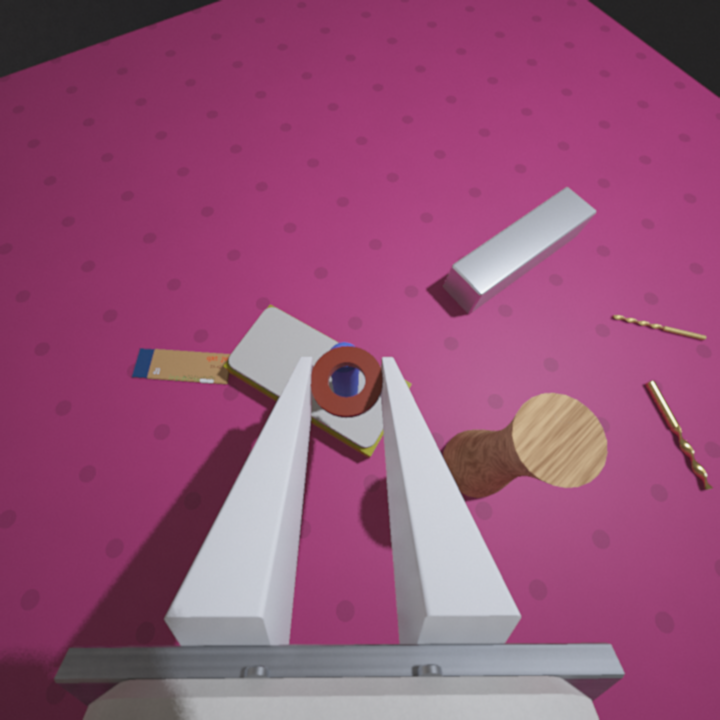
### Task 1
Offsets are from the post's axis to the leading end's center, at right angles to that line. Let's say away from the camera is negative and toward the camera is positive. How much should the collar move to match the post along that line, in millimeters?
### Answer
-15 mm

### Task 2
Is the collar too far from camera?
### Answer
No

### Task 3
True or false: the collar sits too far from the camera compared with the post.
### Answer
False

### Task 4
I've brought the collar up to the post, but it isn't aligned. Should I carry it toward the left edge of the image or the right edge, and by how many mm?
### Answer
The left edge, 1 mm

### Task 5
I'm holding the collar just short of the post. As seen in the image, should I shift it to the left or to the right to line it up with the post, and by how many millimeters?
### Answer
To the left, 1 mm
